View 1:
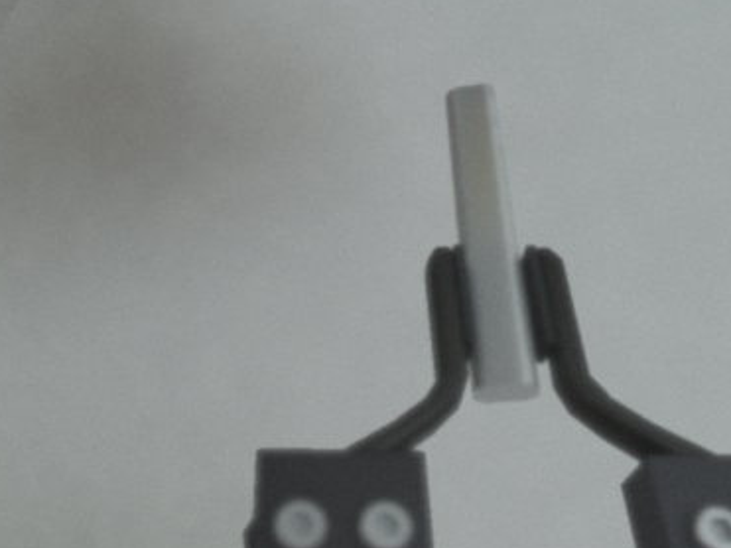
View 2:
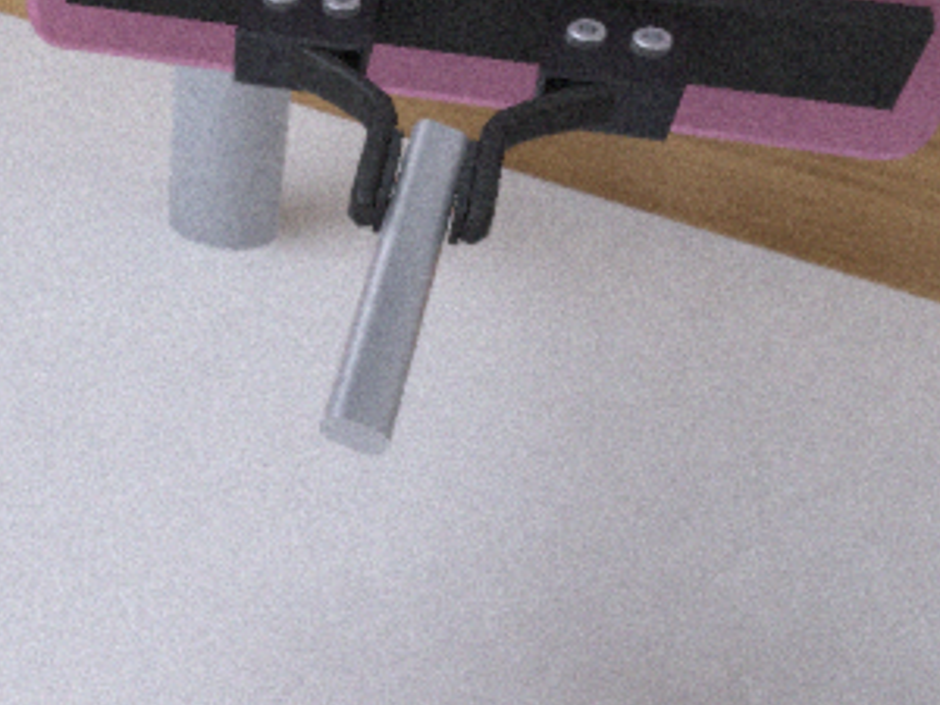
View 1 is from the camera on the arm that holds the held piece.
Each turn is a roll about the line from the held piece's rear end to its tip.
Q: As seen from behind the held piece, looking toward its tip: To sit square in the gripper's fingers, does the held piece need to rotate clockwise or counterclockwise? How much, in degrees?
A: 14° clockwise

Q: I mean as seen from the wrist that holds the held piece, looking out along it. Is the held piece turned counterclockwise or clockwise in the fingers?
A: Counterclockwise

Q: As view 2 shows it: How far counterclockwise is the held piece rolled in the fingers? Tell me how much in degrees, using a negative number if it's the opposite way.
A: -14

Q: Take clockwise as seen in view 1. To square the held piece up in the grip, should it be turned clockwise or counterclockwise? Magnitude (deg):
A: 14° clockwise

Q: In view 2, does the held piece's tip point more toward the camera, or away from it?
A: Toward
